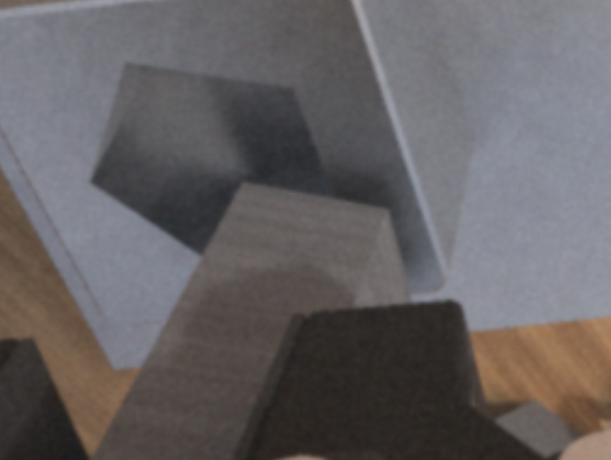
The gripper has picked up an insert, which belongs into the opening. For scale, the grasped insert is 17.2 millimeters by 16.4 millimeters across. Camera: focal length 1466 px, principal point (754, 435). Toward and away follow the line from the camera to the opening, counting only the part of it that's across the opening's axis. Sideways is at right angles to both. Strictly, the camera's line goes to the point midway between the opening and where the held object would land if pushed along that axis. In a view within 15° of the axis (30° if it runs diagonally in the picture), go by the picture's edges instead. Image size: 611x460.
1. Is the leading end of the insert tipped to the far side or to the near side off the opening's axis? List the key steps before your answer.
Leading end at (311, 278)
10 mm back along its center line: (280, 349)
If it were straight, that would be at (285, 363)
The difference has a component of 10.4 px to the near side
At about 10.02 px/mm, that's 10.4 / 10.02 = 1.0 mm
Its rear end leans asin(1.0 / 10) = 6° that way, so its leading end points to the far side
Final answer: Far side
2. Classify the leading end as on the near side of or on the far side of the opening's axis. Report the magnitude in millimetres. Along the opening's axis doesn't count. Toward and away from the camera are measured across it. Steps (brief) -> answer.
Leading end at (311, 278), opening at (215, 167)
Gap along the axis ≈ 2.8 mm
Pushed straight in, it lands at (317, 256)
Its miss has a component of 47.6 px to the far side
Scale that way ≈ 10.13 px/mm
Offset = 47.6 / 10.13 = 4.7 mm
Final answer: Far side, 4.7 mm
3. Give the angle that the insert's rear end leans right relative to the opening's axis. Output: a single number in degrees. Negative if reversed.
-4
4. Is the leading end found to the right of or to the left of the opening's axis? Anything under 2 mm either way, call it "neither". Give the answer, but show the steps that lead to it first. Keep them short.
Leading end at (311, 278), opening at (215, 167)
Gap along the axis ≈ 2.8 mm
Pushed straight in, it lands at (317, 256)
Its miss has a component of 125.8 px right
Scale that way ≈ 13.8 px/mm
Offset = 125.8 / 13.8 = 9.1 mm
Final answer: Right
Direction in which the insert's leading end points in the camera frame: [-0.02, -0.61, 0.80]
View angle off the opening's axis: 38°
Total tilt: 7°
